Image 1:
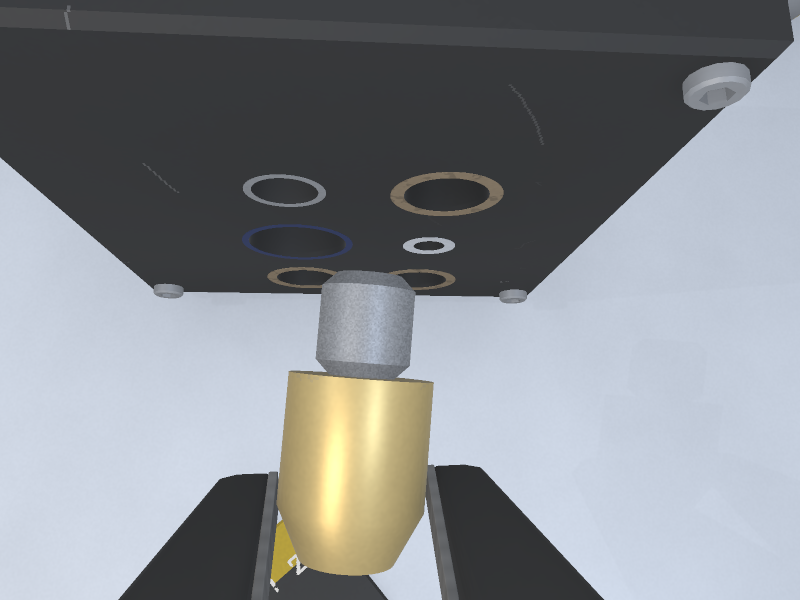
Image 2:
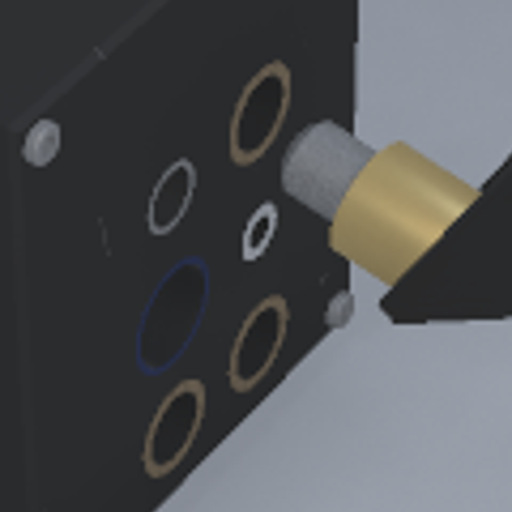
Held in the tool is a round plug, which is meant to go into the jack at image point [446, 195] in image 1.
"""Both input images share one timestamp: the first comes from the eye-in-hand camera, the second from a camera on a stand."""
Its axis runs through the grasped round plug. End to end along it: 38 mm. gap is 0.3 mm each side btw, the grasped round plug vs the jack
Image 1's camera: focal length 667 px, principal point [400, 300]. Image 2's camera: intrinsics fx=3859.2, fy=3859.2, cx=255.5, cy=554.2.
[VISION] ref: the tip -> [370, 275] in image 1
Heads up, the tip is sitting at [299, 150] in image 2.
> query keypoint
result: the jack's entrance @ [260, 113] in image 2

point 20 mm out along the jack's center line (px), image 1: [448, 320]
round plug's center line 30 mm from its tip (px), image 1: [351, 495]
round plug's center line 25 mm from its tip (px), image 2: [425, 233]
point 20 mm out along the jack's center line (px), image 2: [364, 158]
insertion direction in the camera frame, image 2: [-0.83, -0.40, 0.39]
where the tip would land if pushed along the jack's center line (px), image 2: [217, 115]
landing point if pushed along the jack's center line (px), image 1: [371, 172]

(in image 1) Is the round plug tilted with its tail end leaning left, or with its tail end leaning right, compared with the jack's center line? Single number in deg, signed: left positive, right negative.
5

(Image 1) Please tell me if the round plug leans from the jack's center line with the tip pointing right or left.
right

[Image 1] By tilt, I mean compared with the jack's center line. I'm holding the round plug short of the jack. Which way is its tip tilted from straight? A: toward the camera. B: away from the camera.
A

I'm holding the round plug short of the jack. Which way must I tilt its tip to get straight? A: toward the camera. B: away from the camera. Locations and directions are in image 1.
B

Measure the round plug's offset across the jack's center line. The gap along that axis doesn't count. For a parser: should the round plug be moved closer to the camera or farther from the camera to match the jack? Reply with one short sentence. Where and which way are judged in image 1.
It should be moved farther from the camera.
